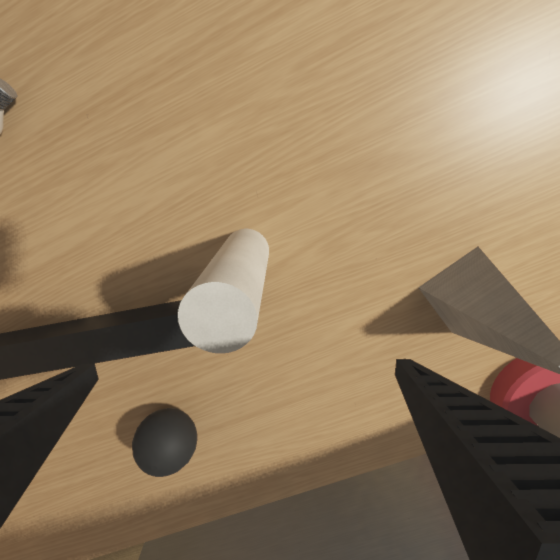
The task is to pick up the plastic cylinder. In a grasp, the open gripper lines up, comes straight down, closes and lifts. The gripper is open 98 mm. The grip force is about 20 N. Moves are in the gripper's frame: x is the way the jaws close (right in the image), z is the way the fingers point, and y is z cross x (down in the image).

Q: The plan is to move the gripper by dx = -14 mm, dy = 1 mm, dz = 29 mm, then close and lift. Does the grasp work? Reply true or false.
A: false

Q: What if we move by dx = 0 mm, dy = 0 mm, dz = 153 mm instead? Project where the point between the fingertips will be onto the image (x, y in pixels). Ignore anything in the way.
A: (267, 250)

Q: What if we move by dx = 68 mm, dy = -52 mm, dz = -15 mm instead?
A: (520, 210)

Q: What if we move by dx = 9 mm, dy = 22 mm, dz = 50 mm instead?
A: (277, 346)

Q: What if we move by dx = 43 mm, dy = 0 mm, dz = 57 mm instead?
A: (346, 298)

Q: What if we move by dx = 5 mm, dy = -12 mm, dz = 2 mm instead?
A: (257, 333)

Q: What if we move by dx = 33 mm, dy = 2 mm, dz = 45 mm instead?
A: (328, 314)

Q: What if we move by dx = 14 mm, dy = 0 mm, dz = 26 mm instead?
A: (285, 330)

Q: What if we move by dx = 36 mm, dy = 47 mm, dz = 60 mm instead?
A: (329, 376)
